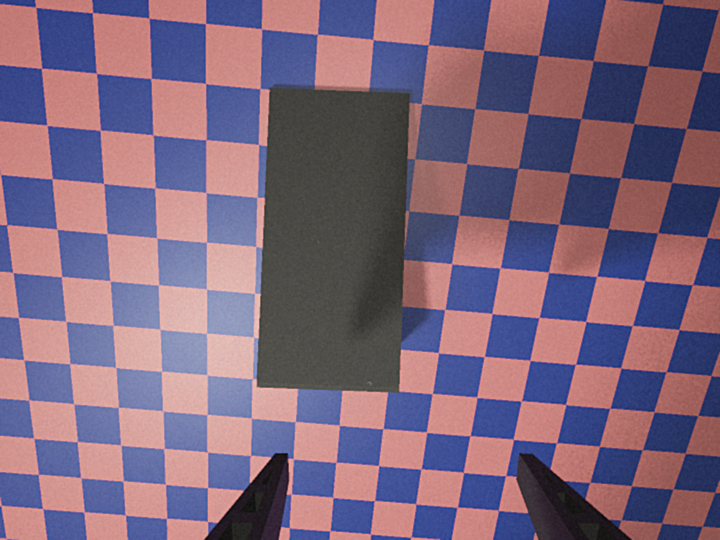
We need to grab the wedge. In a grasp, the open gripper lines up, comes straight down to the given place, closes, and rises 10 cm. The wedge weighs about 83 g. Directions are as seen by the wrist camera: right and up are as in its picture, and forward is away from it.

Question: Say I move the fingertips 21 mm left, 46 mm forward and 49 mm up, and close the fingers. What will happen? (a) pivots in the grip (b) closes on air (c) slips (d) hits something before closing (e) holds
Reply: e
